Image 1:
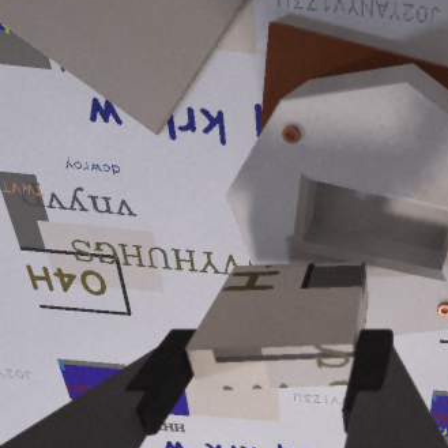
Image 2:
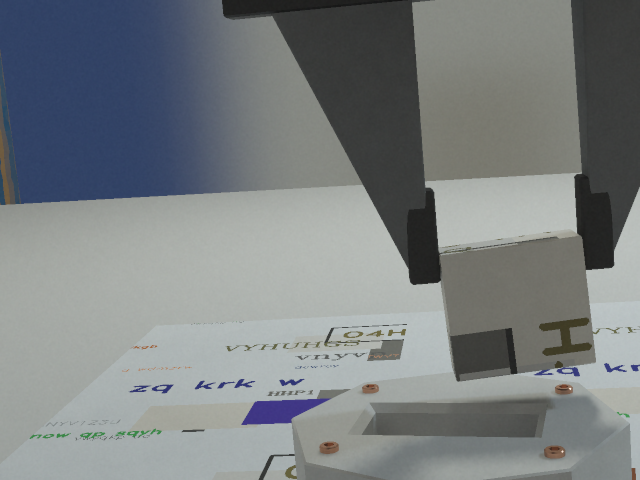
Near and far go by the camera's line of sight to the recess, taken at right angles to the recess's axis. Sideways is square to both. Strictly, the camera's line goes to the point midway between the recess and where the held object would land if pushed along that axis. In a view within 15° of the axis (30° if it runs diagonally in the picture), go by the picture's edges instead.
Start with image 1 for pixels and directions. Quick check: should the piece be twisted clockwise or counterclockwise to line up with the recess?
clockwise
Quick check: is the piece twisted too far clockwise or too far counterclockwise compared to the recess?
counterclockwise
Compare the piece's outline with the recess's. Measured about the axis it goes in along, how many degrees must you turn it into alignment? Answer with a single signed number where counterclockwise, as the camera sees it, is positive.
-13.9 degrees
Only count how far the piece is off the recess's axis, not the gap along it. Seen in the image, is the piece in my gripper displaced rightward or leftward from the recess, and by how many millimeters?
Leftward, 14 mm
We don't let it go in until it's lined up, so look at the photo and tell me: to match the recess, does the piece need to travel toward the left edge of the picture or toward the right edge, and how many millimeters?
Toward the right edge, 14 mm
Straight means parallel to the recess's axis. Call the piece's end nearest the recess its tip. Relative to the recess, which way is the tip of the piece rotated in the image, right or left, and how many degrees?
Left, 3.8 degrees
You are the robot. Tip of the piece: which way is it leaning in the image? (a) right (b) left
b
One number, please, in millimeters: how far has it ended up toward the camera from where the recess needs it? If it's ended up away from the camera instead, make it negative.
-18 mm
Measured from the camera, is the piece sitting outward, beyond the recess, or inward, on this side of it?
Outward
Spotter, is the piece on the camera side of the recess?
No
